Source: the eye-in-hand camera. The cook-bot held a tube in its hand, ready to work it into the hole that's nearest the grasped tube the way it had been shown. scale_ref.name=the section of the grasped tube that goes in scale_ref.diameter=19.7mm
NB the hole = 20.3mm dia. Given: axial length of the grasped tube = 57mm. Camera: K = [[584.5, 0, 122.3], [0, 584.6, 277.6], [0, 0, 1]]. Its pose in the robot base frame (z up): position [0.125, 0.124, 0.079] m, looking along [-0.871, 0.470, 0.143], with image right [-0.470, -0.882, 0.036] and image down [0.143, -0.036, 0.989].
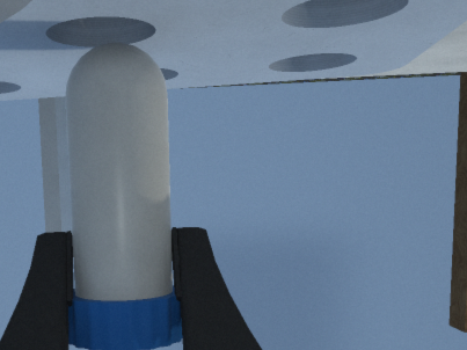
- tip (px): [114, 44]
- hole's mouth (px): [100, 33]
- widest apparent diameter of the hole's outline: 110 px
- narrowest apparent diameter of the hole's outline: 30 px
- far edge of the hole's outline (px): [102, 46]
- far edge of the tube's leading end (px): [114, 47]
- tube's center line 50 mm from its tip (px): [124, 303]
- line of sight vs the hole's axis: 75 deg
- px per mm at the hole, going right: 5.4
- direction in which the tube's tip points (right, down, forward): [-0.04, -0.99, -0.14]
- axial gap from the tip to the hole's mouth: 1.4 mm
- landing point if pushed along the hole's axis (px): [114, 37]
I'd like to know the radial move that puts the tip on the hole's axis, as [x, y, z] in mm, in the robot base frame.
[3.9, 0.6, 0.0]
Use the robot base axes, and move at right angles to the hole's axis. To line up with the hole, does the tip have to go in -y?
no
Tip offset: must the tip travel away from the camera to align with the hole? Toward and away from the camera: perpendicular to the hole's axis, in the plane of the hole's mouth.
no
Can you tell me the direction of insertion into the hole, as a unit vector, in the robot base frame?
[0.00, 0.00, -1.00]
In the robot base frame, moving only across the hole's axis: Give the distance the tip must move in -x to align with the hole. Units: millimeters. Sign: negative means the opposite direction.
-3.9
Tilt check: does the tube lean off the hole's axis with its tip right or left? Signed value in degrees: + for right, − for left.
0
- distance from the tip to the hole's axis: 4.0 mm
